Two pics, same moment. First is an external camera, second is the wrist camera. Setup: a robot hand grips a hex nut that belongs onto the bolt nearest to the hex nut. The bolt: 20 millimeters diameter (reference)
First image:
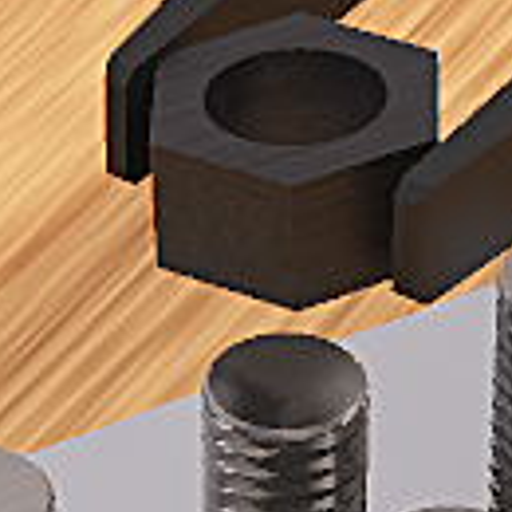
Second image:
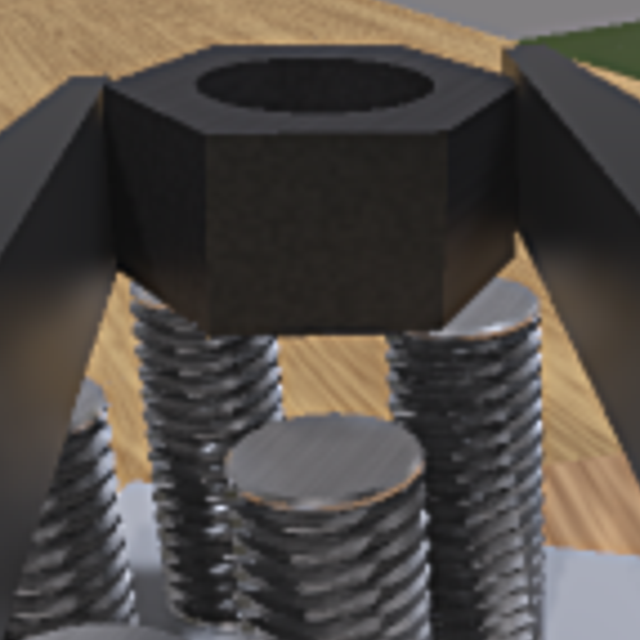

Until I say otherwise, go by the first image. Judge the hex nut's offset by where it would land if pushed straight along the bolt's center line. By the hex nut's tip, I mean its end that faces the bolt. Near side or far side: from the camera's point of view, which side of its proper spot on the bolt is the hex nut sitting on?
Far side

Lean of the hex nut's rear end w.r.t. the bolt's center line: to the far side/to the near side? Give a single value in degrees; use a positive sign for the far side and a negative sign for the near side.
+3

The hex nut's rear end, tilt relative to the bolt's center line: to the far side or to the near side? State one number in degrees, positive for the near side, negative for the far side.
-3

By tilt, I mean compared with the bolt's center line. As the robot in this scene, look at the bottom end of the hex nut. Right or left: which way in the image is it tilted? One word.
right

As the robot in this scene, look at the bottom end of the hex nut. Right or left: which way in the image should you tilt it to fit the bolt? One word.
left

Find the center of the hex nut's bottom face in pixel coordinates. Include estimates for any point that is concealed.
[301, 221]

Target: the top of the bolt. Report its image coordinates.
[285, 380]

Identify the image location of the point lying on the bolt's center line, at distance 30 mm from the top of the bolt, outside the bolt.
[287, 173]

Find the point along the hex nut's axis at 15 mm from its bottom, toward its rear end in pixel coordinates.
[296, 111]

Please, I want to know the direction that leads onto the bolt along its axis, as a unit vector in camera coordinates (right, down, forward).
[-0.03, 0.81, 0.58]

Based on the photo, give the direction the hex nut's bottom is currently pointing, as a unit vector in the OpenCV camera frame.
[0.02, 0.84, 0.54]

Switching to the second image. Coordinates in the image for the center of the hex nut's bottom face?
[313, 266]

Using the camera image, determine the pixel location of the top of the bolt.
[323, 453]

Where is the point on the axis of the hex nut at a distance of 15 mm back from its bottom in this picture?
[314, 105]

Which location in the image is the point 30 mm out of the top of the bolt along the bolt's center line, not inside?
[302, 159]

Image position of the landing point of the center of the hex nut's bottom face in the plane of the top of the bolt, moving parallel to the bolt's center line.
[328, 469]

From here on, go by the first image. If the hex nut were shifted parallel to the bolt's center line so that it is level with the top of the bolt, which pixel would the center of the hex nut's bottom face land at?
[299, 363]

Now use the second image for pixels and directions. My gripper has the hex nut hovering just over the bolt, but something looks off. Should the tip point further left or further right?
Further right.

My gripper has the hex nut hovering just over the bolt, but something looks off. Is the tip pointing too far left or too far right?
Too far left.
